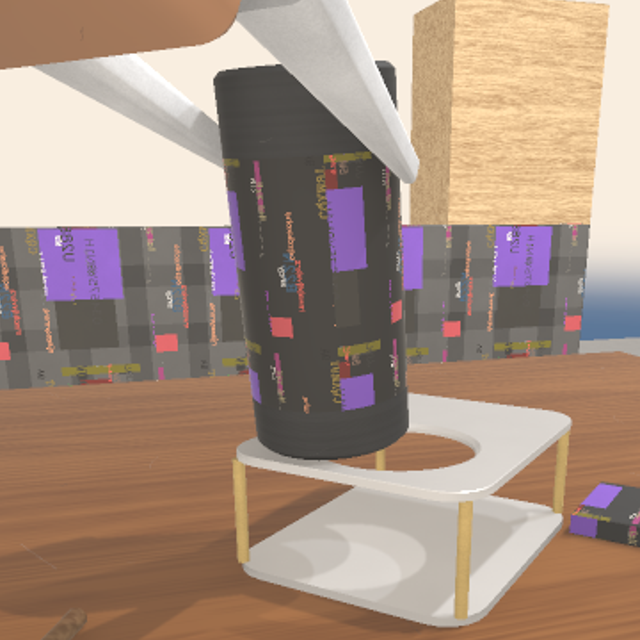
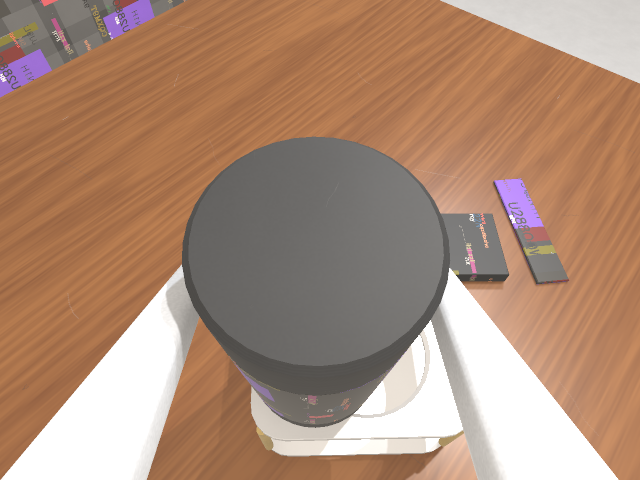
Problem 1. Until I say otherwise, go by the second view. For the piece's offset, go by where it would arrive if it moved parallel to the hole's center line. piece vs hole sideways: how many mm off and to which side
23.8 mm, left
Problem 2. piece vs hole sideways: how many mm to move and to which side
23.8 mm, right
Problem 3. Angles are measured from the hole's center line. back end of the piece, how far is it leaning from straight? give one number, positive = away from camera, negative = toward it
-7°
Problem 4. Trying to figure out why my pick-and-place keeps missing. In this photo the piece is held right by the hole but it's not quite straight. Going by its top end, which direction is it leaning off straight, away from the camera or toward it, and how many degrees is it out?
Toward the camera, 7°
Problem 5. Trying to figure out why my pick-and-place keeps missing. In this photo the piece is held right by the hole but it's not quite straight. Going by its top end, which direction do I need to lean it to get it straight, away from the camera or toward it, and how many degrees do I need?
Away from the camera, 7°
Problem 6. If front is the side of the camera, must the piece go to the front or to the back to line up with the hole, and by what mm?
To the back, 12.1 mm.
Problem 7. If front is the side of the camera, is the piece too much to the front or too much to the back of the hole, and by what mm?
Too much to the front, 12.1 mm.
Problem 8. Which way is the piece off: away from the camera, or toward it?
toward
